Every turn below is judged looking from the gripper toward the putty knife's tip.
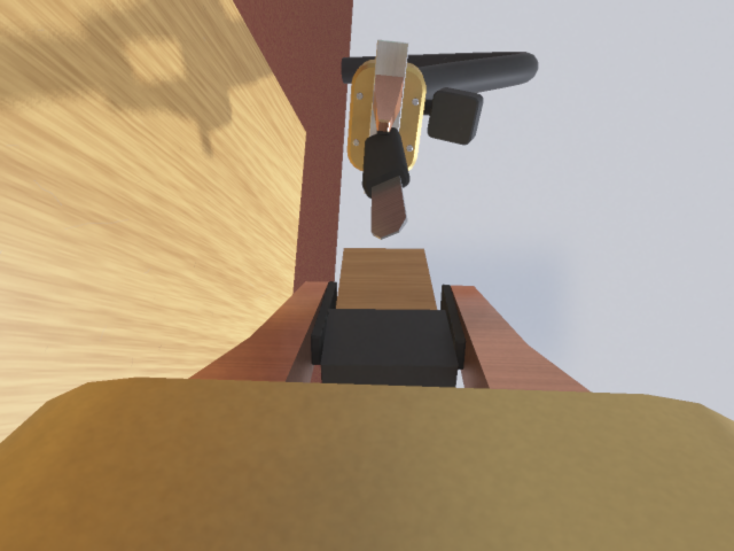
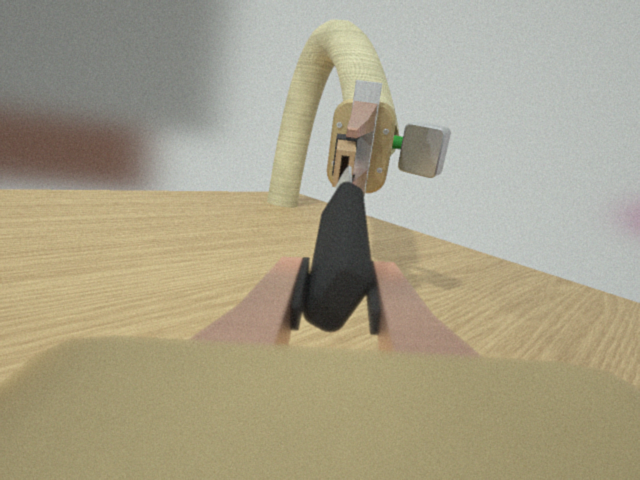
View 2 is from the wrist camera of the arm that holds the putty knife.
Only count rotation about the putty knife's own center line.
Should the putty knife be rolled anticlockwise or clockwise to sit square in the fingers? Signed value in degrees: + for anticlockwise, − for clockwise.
29
